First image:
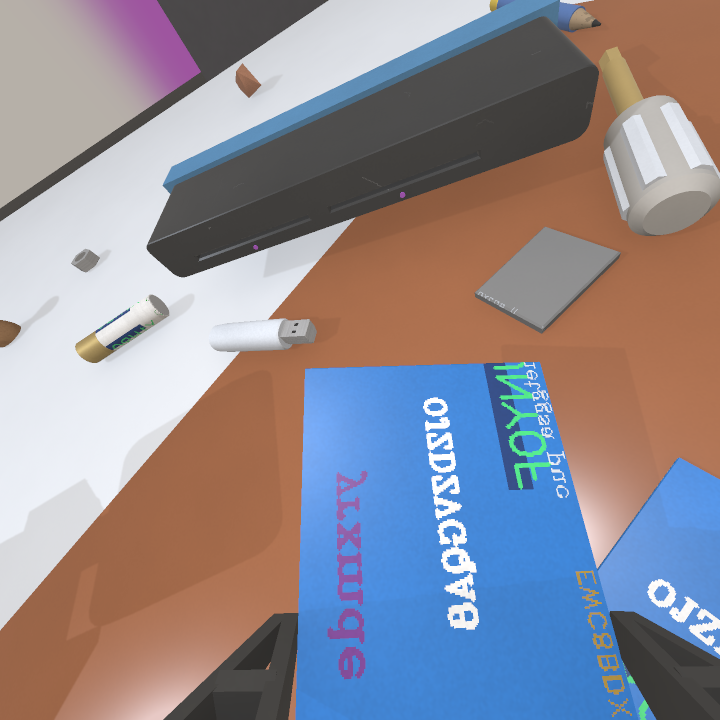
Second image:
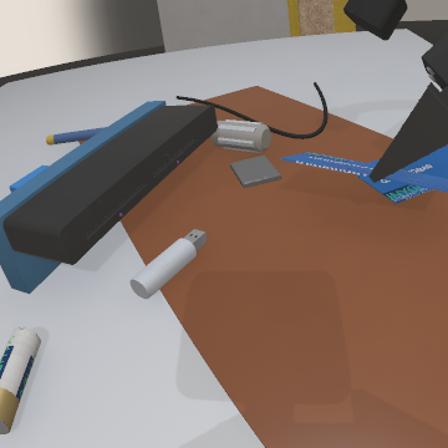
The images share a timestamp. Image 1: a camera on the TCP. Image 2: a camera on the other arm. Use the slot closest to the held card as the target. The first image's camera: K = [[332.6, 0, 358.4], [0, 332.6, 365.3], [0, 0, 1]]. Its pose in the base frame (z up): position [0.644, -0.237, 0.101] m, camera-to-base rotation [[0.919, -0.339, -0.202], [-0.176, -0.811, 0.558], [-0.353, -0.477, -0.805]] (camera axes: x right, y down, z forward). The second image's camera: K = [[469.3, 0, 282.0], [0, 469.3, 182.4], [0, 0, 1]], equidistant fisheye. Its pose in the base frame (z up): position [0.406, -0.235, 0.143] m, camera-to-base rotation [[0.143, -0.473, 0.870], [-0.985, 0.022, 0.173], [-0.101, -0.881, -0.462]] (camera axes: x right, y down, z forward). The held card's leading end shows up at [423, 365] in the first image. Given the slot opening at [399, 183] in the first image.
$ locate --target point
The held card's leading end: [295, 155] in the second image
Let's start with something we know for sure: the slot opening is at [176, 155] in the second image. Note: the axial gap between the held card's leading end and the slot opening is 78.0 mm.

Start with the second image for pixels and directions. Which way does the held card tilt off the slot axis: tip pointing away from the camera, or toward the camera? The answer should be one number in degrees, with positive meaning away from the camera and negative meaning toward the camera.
-2
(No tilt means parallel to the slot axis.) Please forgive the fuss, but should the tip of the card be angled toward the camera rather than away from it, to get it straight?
No
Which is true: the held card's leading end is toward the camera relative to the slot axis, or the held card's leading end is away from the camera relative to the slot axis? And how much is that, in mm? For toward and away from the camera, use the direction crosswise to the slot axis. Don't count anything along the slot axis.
Toward, 1.6 mm
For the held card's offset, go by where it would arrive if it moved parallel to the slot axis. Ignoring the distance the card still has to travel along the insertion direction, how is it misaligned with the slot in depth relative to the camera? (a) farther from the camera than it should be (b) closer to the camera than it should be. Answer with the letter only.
b
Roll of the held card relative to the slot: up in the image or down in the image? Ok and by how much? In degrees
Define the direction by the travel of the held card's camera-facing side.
Up, 21°
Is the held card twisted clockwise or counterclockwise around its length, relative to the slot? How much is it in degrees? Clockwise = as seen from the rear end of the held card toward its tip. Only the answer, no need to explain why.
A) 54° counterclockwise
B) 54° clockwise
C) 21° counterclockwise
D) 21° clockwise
D
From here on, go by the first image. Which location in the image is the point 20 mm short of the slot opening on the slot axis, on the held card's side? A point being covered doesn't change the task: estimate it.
[404, 218]
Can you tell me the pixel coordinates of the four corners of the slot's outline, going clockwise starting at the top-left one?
[331, 207], [476, 153], [476, 157], [332, 210]
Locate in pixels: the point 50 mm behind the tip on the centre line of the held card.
[456, 634]
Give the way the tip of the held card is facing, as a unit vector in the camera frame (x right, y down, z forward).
[-0.04, -0.92, 0.39]
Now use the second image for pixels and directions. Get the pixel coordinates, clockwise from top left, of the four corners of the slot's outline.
[154, 173], [195, 137], [196, 140], [155, 176]
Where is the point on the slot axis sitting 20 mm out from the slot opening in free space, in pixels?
[204, 156]
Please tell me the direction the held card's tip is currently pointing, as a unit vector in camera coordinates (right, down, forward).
[-0.94, -0.19, 0.28]
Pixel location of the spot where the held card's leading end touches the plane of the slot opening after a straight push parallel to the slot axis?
[175, 151]
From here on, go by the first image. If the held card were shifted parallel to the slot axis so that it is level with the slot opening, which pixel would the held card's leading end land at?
[396, 175]
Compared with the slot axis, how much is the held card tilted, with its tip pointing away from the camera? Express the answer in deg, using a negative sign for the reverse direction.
-8
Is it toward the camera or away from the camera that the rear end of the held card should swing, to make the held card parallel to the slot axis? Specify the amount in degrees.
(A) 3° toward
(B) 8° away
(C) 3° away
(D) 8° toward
D
